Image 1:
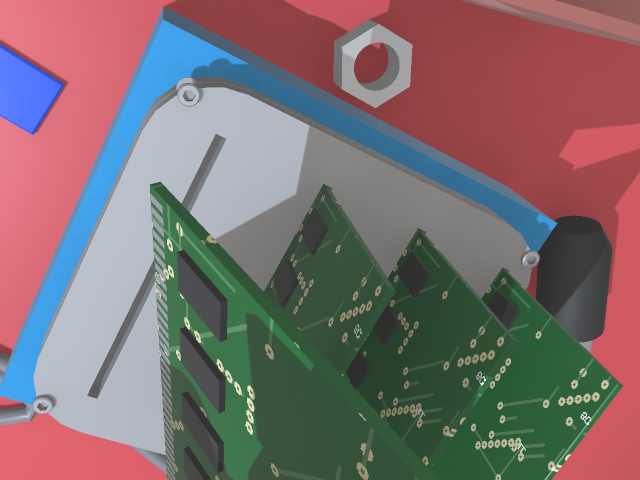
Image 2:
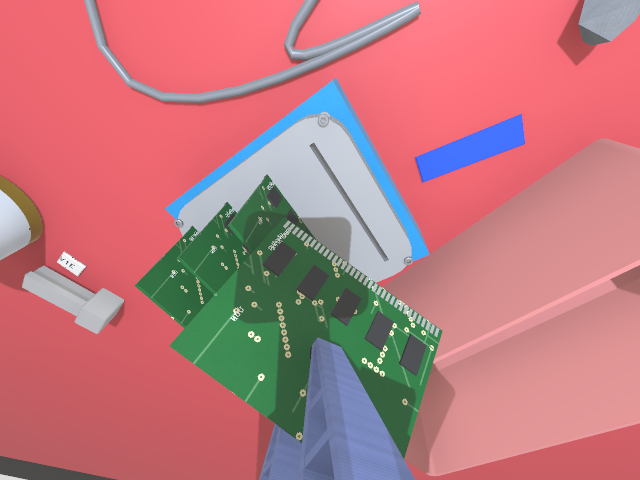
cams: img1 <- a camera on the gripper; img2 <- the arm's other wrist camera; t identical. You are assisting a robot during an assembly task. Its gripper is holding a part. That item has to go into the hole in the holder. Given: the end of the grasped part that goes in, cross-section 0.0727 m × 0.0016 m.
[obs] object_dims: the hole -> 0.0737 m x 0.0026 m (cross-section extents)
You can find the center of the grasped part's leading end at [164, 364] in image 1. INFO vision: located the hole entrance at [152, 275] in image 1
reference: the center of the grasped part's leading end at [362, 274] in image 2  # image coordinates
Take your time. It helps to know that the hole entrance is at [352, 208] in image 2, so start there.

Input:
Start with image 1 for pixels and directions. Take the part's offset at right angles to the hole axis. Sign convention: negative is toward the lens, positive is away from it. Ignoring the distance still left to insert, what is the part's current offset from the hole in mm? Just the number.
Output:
-6.4

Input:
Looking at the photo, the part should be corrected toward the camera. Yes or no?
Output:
No

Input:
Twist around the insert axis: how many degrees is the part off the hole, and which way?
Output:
29°, counterclockwise

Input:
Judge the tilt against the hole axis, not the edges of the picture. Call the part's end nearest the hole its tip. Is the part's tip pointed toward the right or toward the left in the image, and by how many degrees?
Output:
Toward the left, 26°

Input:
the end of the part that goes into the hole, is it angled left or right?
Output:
left

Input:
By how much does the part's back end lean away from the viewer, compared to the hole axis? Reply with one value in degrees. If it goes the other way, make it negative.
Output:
12

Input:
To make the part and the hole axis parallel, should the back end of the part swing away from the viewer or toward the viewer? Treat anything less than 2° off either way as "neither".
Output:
toward
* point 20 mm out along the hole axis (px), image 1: [150, 318]
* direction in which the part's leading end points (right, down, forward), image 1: [-0.59, -0.53, 0.61]
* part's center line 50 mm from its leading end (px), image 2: [291, 402]
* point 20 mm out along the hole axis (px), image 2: [352, 227]
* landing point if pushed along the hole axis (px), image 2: [359, 218]
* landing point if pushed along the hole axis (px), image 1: [164, 250]

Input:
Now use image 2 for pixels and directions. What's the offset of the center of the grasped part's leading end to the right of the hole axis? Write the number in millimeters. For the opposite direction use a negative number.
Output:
3.4
